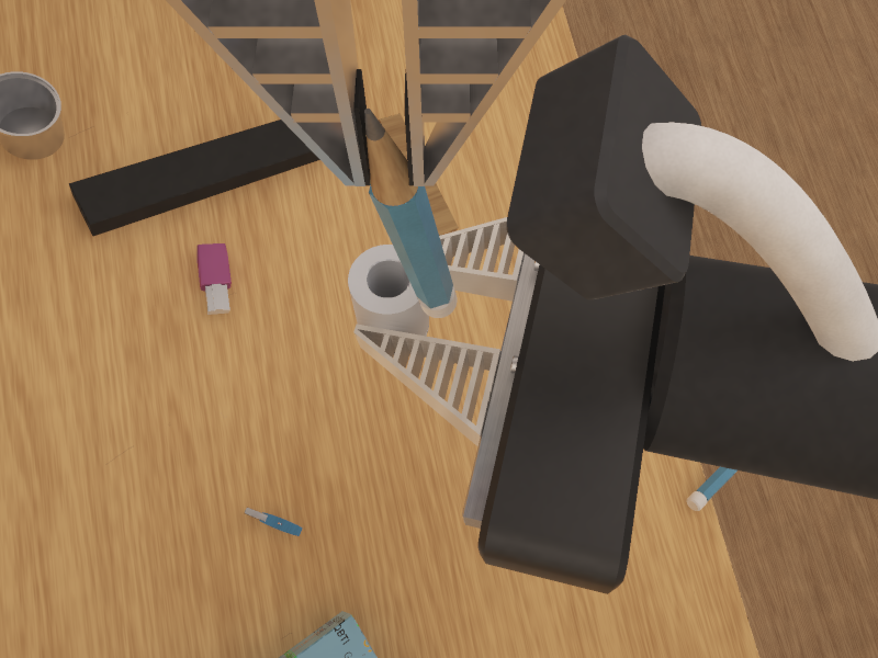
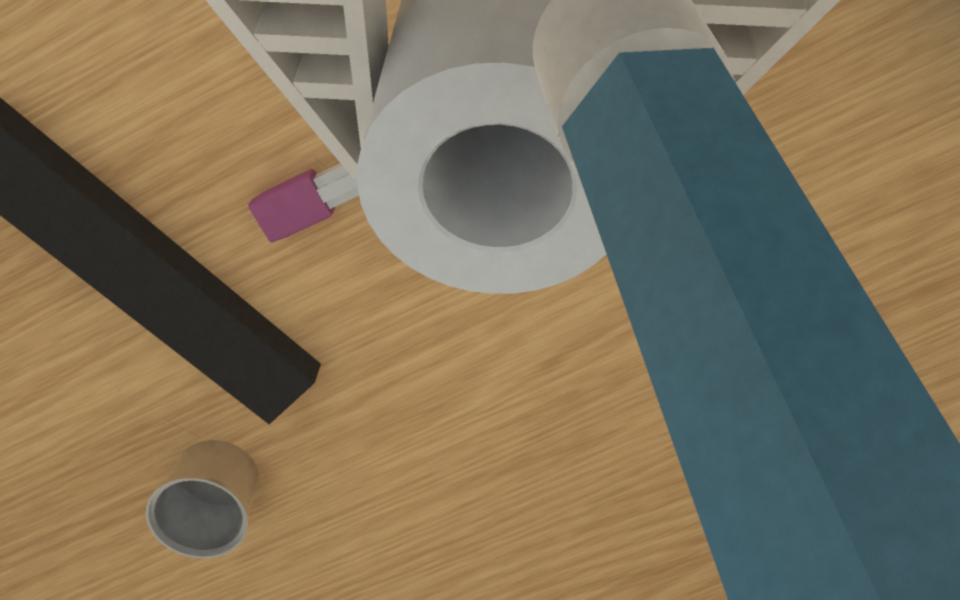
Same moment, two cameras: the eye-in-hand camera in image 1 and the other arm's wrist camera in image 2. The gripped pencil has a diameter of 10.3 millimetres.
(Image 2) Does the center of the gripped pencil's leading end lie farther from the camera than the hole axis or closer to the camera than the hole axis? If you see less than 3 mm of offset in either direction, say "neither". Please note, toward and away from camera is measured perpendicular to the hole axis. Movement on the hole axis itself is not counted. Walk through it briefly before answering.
Image 2: leading end at (608, 32), hole at (497, 192)
Image 1: leading end at (439, 301), hole at (388, 278)
Let g be the gap along the axis, d the offset away from image 2's camera, and s the offset to the right in image 2
s ≈ 8.3 mm
In image 2 it looks -10.5 mm out along the axis: 0.6 g + 0.8 d - 0.08 s = -10.5
In image 1 it looks 13.3 mm across the axis (right is positive): -0.96 d - 0.29 s = 13.3
Solving: g = 5.4 mm, d = -16.4 mm
=> closer
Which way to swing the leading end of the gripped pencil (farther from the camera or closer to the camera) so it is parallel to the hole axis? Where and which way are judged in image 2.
farther
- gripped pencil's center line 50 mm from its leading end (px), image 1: (412, 230)
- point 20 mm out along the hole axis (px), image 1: (383, 241)
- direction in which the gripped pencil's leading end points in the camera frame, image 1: [0.11, 0.27, 0.96]
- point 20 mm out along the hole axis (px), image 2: (487, 373)
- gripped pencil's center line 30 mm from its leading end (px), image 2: (796, 428)
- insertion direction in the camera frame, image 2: [0.04, -0.70, 0.71]
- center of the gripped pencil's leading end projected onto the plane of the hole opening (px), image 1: (439, 310)
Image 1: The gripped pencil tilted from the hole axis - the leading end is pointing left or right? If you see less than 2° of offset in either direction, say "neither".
right
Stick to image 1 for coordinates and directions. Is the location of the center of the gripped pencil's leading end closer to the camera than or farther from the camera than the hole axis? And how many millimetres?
closer, 11.7 mm
